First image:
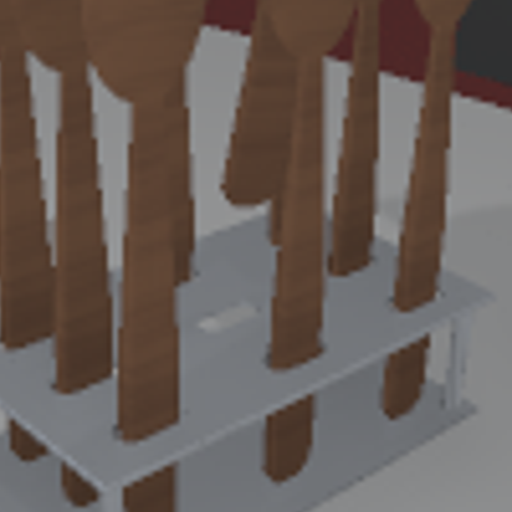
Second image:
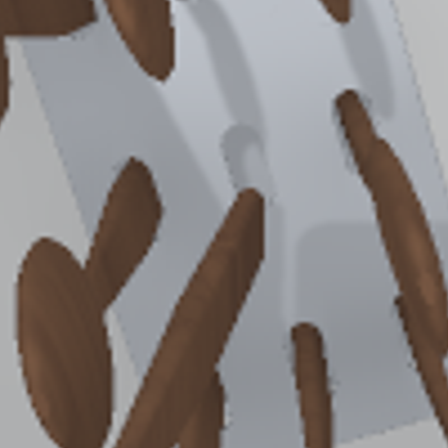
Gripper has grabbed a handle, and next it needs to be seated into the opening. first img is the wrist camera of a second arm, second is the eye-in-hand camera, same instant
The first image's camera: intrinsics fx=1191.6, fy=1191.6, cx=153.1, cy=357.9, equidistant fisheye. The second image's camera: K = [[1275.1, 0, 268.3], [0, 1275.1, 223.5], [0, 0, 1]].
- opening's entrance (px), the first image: (228, 315)
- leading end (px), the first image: (246, 203)
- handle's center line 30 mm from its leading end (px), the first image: (271, 86)
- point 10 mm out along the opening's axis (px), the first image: (229, 278)
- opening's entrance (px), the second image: (248, 167)
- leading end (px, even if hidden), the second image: (254, 220)
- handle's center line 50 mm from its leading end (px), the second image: (198, 333)
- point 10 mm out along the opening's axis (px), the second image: (247, 176)
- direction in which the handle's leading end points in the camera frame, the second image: [0.14, -0.32, 0.94]
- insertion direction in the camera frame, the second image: [0.00, -0.22, 0.98]
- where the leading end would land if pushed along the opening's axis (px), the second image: (255, 188)
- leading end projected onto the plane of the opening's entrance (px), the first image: (242, 309)

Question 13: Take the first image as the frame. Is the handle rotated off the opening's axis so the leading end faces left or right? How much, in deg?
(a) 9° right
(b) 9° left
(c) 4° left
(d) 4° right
b

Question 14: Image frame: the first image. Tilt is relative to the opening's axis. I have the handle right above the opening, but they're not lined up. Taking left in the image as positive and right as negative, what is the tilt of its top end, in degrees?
-9°

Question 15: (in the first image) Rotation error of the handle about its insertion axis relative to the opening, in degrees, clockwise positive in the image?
+17

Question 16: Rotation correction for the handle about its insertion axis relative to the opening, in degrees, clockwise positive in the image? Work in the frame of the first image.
-17

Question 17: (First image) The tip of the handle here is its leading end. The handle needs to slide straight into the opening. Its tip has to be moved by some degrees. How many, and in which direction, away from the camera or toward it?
5 degrees, toward the camera.

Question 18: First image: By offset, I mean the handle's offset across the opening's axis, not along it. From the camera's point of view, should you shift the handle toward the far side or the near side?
The near side

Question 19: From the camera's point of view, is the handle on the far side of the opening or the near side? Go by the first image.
The far side

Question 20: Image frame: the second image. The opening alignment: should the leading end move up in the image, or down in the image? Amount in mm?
up, 4 mm
